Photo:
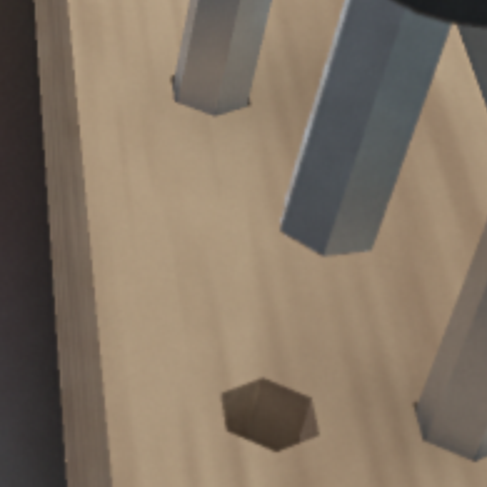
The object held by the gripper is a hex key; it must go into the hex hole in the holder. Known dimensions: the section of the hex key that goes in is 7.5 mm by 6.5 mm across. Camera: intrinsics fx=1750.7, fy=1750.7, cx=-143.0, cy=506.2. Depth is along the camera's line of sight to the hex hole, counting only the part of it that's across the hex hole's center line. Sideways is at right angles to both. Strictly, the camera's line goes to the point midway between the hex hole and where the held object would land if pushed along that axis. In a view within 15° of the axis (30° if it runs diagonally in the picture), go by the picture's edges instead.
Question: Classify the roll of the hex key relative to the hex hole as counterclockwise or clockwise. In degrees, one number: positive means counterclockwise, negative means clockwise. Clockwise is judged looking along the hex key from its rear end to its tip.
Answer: -13
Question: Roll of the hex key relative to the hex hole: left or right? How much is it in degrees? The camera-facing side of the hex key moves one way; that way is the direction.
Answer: left, 13°
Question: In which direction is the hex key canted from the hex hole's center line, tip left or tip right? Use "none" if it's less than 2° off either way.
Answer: none
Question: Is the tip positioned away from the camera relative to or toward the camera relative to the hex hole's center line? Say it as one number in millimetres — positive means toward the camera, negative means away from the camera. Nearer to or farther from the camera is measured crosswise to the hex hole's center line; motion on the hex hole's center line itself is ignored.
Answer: -2
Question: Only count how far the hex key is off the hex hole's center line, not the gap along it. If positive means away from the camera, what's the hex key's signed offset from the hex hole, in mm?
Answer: +2 mm
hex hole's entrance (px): (269, 414)
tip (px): (325, 230)
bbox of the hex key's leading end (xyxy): [285, 205, 366, 256]
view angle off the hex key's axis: 56°
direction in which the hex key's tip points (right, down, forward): [-0.07, 0.70, 0.71]
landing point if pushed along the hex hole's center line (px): (277, 395)
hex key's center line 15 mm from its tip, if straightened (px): (380, 46)
